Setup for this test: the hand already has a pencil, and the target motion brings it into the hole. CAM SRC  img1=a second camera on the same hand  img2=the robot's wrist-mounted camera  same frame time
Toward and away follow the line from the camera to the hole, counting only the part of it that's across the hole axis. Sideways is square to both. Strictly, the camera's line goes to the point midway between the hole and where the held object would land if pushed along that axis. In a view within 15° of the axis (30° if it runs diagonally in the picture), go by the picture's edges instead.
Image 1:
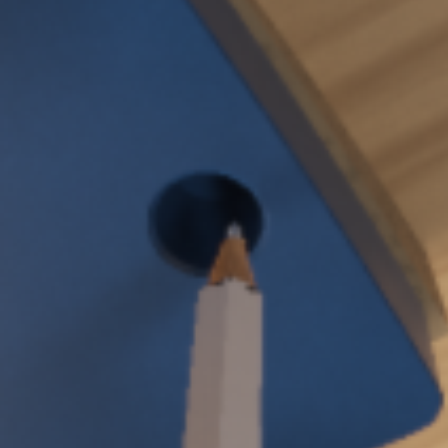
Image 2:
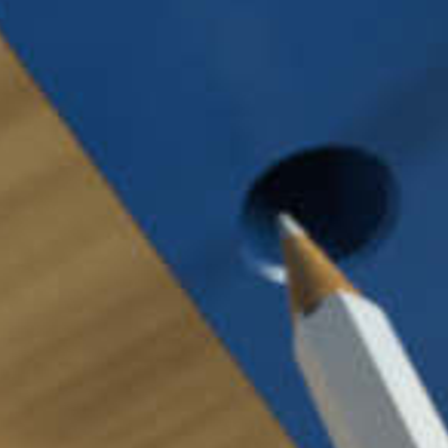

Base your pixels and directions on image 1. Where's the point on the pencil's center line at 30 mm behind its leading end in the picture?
(226, 377)
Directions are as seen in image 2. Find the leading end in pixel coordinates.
(281, 218)
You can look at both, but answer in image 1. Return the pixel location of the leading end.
(234, 226)
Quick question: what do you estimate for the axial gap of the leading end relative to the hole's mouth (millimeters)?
0.2 mm
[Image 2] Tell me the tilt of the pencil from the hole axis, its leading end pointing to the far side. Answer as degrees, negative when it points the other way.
2
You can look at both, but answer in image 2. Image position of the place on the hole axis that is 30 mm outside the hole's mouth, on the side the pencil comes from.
(421, 437)
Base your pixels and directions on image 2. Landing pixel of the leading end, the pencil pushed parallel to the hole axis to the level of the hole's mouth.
(281, 217)
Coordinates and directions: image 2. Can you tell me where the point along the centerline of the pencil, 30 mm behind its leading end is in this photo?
(383, 427)
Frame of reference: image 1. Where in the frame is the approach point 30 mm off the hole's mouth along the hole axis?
(194, 364)
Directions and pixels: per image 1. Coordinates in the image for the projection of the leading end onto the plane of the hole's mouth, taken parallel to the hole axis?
(234, 226)
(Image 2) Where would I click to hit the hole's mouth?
(316, 215)
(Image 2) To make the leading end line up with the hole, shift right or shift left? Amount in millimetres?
Right, 2.9 mm
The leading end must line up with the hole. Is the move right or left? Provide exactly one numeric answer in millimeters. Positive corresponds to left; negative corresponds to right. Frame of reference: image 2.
-2.9
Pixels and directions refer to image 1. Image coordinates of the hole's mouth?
(208, 225)
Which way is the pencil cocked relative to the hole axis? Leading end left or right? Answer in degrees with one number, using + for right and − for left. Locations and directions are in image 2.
-1
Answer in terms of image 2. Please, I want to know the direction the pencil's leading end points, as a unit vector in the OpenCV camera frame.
[-0.05, -0.55, 0.83]
